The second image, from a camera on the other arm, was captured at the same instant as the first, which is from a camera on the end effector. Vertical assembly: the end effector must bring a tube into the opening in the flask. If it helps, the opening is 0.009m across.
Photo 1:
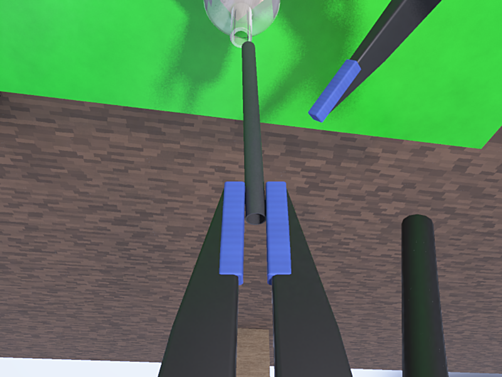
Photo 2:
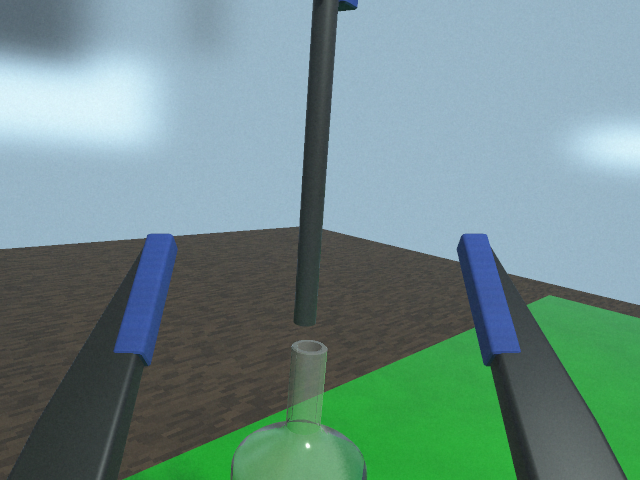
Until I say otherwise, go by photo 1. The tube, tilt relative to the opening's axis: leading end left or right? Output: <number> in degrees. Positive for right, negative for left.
-1
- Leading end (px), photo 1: x=248, y=47
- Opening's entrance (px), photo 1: x=241, y=38
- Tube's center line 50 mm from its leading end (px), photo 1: x=250, y=102
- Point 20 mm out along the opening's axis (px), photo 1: x=240, y=56
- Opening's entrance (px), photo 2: x=309, y=346
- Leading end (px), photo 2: x=304, y=322
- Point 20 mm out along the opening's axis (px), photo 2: x=314, y=293
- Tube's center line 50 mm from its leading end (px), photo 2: x=314, y=177
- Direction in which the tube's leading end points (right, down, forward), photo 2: [-0.07, 0.98, 0.21]
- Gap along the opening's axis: 10.3 mm
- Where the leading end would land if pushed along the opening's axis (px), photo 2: x=302, y=349
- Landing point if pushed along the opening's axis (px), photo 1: x=248, y=38
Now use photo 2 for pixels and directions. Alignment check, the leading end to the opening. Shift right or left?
Right
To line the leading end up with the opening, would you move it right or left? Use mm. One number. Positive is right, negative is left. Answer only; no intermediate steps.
2.5
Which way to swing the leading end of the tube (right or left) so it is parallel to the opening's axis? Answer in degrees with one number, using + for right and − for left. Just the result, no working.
-1
